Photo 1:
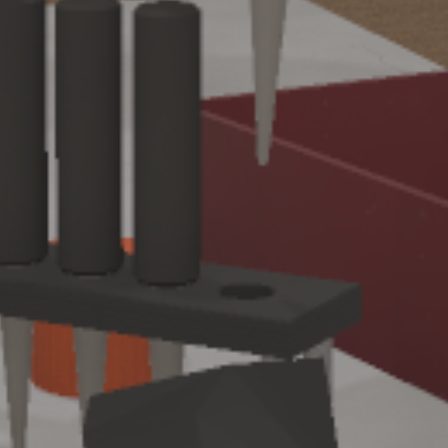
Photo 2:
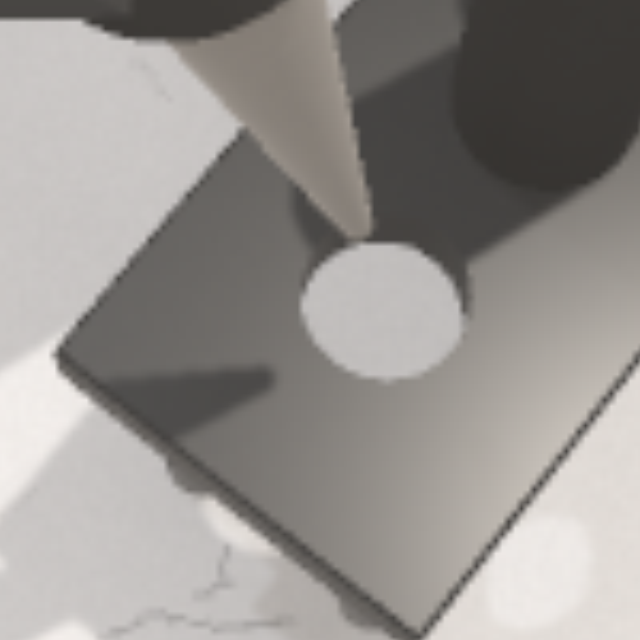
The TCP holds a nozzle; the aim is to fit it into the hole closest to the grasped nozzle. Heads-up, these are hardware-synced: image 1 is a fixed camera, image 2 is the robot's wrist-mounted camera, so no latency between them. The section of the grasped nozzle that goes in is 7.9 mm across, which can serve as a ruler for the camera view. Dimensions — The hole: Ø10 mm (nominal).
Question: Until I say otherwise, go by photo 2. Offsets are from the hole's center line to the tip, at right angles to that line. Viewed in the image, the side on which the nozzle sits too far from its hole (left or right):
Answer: Left

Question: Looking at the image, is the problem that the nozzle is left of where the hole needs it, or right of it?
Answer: It's left of it.

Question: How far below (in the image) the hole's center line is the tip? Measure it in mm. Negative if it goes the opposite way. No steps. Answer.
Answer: 2.2

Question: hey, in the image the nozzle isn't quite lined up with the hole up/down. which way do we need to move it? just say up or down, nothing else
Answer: up

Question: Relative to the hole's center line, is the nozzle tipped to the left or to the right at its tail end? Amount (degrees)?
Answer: 10 degrees left
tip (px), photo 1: (262, 163)
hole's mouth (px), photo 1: (246, 291)
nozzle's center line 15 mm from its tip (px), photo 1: (265, 79)
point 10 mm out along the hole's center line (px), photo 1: (246, 234)
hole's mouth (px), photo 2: (386, 295)
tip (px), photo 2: (357, 225)
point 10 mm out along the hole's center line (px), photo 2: (395, 251)
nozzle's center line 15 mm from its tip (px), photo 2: (308, 131)
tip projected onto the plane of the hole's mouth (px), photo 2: (341, 330)
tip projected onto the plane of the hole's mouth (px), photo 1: (261, 294)
